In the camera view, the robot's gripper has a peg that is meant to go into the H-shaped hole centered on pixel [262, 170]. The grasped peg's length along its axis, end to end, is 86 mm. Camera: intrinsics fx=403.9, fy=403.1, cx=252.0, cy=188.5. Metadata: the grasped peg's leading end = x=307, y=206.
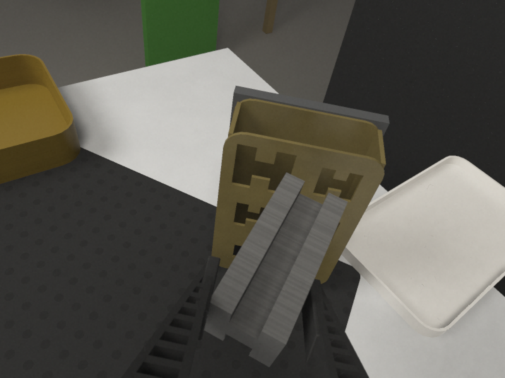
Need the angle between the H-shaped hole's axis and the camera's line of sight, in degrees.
45°

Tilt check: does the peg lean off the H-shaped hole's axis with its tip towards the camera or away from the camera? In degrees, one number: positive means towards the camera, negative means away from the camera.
1

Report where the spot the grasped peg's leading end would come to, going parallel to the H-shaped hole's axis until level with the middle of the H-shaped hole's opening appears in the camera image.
x=310, y=164

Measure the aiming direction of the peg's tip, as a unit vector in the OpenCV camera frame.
[0.44, -0.67, 0.60]

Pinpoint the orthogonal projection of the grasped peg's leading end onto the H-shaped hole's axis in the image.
x=255, y=211

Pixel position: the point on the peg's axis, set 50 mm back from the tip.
x=273, y=273

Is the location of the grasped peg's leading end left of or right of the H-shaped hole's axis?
right

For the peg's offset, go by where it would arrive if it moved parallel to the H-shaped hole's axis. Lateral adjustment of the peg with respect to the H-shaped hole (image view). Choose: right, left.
Left

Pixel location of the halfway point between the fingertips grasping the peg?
x=261, y=280

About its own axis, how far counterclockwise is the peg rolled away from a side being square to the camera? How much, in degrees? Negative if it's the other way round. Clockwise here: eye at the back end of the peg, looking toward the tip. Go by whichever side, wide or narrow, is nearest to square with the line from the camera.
2

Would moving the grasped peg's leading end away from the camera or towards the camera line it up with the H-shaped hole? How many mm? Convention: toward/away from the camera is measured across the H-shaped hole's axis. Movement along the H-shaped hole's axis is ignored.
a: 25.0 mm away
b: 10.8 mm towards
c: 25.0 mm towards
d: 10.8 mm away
d

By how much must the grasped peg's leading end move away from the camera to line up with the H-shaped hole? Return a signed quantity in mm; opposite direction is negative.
10.8

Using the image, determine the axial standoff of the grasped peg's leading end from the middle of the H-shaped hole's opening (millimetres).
35.5 mm

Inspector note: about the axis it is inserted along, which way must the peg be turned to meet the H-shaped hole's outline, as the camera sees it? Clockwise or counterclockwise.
counterclockwise

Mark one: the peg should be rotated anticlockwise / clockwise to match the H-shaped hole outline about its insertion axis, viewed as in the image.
anticlockwise
